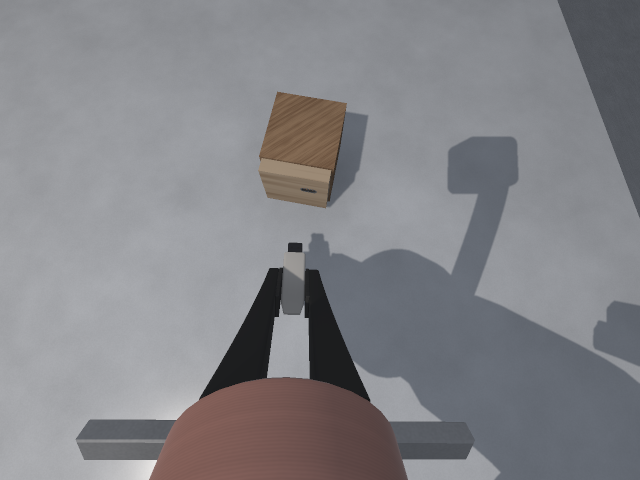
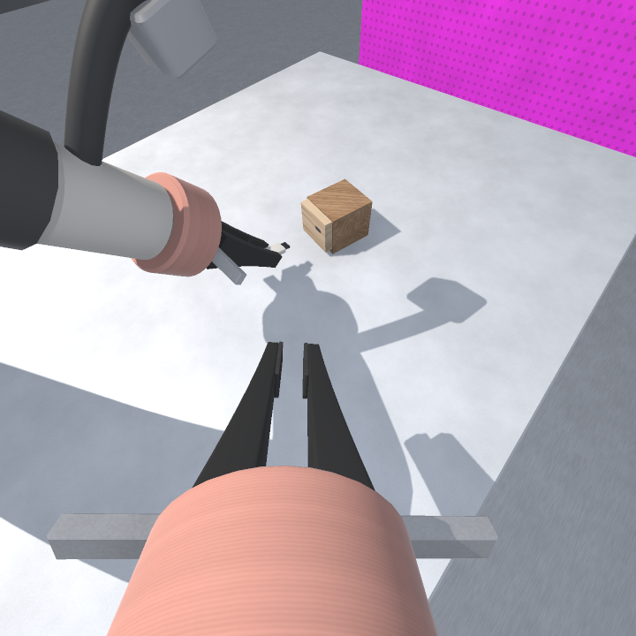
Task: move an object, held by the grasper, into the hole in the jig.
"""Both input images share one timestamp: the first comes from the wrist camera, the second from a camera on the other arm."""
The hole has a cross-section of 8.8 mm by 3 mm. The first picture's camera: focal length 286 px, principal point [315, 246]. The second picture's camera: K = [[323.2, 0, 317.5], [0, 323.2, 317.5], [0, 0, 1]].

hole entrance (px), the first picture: [308, 190]
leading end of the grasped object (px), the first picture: [295, 243]
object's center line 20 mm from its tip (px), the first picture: [293, 275]
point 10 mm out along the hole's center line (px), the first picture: [305, 205]
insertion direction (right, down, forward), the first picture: [0.19, -0.94, 0.27]
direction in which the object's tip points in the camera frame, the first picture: [0.01, -0.87, 0.49]
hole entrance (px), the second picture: [318, 229]
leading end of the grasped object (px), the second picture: [287, 244]
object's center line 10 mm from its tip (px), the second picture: [279, 248]
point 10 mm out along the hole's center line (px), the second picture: [309, 233]
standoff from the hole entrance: 34.4 mm
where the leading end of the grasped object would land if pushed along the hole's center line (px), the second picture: [317, 229]
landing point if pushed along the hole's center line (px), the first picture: [307, 190]

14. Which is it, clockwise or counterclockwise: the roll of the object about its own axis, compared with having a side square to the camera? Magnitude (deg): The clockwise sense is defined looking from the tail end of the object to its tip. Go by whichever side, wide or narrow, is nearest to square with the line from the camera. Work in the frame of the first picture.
Unclear from this view: probably between 24 deg clockwise and 9 deg counterclockwise. I'd look again from closer, or from another side.

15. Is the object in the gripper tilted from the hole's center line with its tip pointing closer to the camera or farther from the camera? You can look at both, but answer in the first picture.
farther

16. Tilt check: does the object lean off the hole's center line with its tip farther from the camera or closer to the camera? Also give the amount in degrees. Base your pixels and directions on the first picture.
14 deg farther

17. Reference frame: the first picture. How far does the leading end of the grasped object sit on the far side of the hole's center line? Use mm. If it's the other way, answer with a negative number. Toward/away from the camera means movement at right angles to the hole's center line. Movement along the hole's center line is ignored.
+0.8

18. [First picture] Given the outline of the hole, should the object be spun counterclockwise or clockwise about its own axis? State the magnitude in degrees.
Unclear from this view: somewhere between 18 deg clockwise and 15 deg counterclockwise. I'd look again from closer, or from another side.
